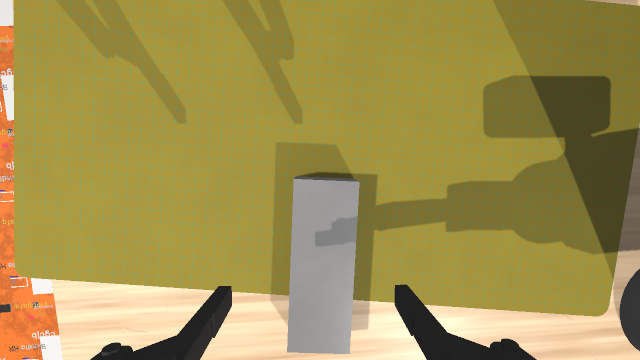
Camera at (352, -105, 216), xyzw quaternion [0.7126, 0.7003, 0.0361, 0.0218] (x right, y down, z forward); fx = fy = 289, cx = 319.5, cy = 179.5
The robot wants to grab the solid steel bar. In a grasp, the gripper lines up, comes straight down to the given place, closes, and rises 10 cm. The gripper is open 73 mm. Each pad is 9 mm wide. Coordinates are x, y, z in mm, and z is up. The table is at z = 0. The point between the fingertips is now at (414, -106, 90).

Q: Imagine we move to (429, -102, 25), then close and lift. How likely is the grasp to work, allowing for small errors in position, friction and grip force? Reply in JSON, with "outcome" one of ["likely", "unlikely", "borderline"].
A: {"outcome": "borderline"}

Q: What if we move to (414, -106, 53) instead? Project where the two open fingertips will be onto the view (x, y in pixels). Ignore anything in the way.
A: (250, 264) and (376, 264)

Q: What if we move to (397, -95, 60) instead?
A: (266, 237) and (399, 237)

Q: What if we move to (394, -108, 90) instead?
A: (225, 250) and (390, 250)
